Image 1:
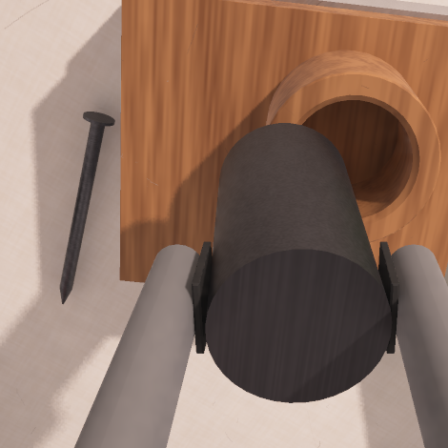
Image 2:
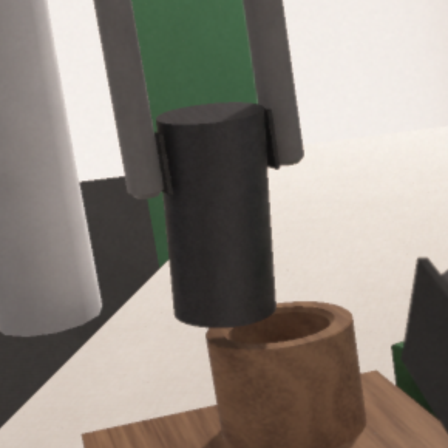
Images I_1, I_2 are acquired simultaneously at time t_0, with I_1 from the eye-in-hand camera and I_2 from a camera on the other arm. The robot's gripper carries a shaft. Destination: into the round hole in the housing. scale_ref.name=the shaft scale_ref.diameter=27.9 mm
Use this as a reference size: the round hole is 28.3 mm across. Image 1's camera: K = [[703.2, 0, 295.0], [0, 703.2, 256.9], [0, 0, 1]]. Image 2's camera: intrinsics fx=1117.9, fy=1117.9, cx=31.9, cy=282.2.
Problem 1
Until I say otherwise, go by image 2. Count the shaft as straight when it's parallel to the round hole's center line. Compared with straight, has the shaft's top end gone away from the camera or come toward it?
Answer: Toward
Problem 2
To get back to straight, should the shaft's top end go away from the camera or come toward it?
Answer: Away
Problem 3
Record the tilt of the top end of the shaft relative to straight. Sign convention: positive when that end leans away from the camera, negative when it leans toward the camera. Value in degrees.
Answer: -3°
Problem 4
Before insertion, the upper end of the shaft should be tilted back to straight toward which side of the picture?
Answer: Left
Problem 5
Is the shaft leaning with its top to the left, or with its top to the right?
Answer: Top to the right
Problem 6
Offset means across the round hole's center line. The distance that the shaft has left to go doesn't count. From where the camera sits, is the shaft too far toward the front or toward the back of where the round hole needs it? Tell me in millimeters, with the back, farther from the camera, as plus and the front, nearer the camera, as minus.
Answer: -7 mm
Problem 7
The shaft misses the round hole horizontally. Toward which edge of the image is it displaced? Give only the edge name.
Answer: left
